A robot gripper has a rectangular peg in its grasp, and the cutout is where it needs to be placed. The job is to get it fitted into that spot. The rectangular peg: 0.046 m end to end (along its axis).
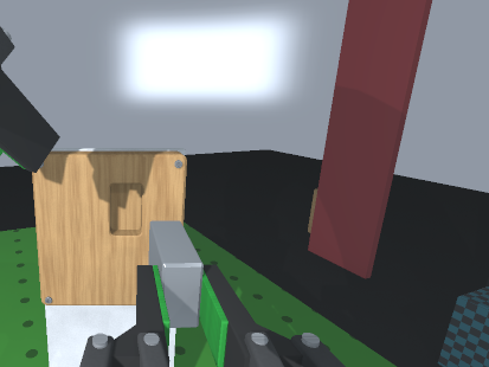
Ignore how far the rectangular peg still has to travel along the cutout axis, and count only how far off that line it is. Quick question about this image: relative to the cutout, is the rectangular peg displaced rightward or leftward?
It's displaced rightward.
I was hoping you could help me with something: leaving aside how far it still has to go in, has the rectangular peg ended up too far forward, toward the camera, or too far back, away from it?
back
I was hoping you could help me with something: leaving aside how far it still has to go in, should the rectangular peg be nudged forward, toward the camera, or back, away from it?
forward
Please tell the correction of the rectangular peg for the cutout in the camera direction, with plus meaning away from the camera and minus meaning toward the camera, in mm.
-13.5 mm
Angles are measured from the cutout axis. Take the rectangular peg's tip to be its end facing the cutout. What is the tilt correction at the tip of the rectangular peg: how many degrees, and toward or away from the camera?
2° away from the camera
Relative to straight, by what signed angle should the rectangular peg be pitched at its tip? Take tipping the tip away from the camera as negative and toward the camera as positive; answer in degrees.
-2°
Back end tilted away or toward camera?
away
